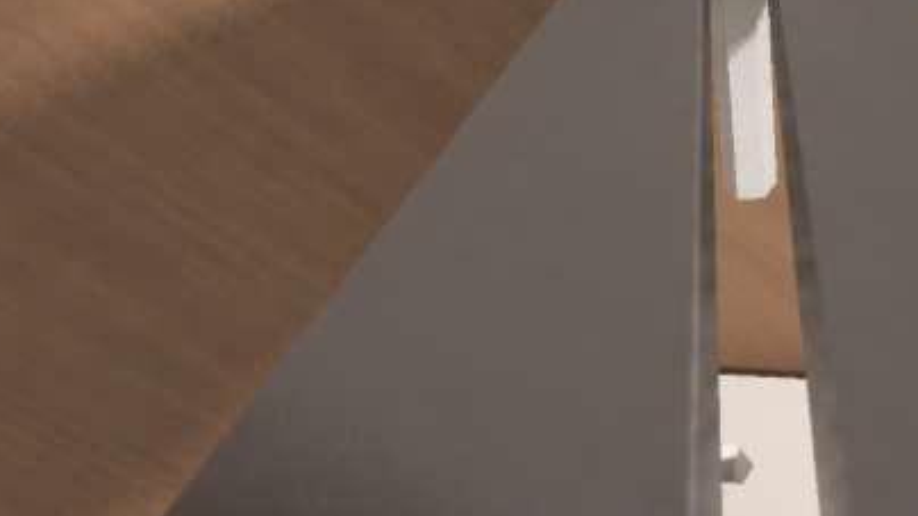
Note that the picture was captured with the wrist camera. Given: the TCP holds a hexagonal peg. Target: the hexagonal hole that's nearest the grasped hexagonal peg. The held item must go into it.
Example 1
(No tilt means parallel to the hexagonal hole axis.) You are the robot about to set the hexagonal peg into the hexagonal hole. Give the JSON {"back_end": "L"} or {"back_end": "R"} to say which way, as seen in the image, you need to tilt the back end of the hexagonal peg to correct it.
{"back_end": "R"}
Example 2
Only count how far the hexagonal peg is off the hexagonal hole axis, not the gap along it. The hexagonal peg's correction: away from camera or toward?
Toward the camera.
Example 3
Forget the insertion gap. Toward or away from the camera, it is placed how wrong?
Too far away from the camera
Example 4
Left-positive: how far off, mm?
2.9 mm
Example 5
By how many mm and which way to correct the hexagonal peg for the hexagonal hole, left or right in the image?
2.9 mm right
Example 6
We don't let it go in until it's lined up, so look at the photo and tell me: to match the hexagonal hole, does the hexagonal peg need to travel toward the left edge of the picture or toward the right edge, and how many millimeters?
Toward the right edge, 2.9 mm
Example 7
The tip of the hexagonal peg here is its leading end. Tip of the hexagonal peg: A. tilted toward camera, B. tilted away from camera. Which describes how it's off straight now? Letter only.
B
